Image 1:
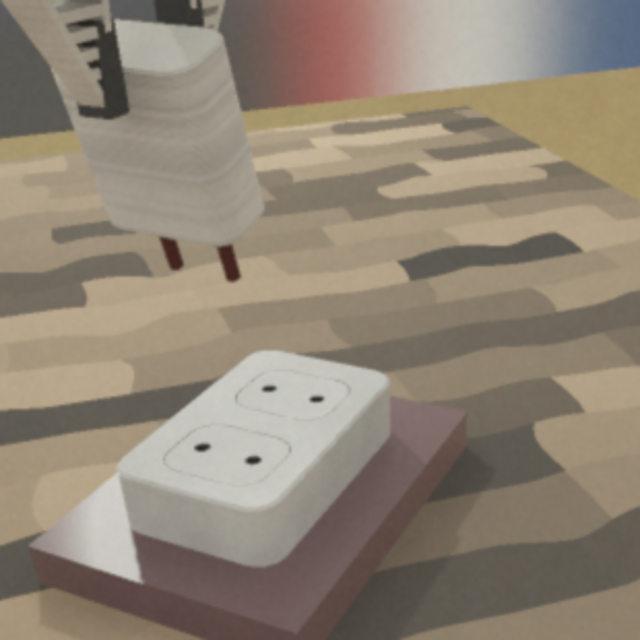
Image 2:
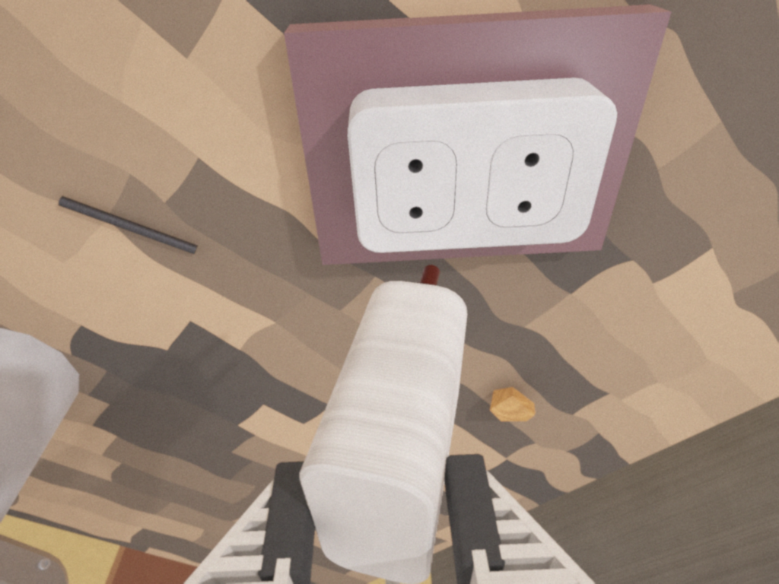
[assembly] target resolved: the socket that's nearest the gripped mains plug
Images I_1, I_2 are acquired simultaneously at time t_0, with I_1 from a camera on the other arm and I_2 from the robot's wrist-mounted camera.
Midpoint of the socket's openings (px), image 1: [227, 453]
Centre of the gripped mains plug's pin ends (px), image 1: [205, 272]
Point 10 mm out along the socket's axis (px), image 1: [223, 426]
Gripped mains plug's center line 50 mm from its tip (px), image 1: [150, 101]
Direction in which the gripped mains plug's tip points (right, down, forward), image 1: [0.12, 0.64, 0.76]
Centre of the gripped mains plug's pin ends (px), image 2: [431, 297]
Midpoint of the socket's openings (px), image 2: [415, 190]
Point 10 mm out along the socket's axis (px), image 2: [417, 203]
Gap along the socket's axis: 6.05 cm
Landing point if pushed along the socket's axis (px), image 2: [414, 193]
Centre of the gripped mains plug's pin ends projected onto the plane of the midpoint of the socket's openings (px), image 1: [230, 455]

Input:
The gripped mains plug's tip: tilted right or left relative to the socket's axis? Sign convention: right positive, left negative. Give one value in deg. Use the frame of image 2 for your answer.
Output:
15

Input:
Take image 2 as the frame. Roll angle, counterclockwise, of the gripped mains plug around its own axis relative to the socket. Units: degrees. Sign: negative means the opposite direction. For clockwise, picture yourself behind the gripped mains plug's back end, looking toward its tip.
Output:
-1

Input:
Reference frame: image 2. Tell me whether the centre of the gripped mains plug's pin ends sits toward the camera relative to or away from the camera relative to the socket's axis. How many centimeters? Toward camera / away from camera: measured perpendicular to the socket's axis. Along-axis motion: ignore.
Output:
Away, 0.13 cm

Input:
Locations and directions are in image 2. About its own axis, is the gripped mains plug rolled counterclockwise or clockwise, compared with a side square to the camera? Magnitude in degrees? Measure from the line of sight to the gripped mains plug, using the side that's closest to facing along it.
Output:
Counterclockwise, 9 degrees

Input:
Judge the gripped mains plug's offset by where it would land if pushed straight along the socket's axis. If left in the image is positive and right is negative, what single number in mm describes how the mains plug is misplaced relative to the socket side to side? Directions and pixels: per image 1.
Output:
-0.8 mm

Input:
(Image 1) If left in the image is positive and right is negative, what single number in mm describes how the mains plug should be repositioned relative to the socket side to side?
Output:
+0.8 mm
